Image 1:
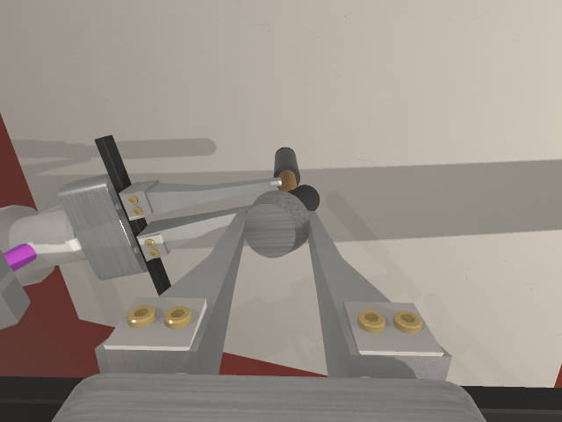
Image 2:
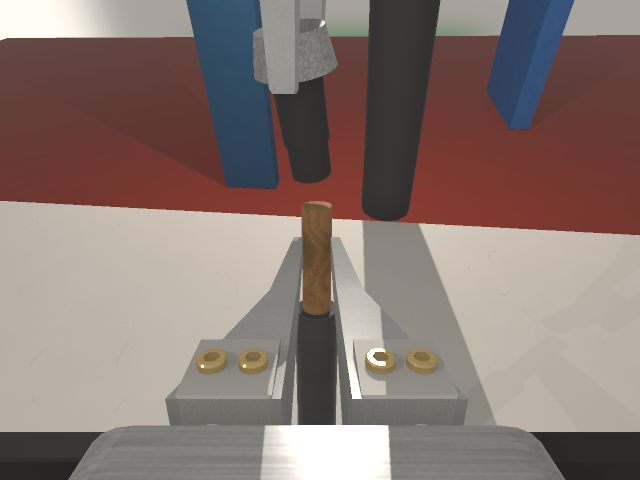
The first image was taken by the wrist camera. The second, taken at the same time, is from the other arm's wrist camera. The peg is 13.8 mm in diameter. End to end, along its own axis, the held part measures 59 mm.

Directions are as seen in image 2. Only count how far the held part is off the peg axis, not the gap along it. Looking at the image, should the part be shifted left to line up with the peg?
No
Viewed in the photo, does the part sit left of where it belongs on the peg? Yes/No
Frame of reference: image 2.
Yes
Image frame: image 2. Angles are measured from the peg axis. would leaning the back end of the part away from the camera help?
yes
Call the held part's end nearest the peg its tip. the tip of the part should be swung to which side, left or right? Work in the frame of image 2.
left
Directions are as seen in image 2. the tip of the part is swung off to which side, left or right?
right
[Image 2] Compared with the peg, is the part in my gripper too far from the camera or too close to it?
It's too far from the camera.
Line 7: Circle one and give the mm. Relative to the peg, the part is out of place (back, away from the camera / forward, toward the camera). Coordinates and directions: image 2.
Back, away from the camera, 10.9 mm
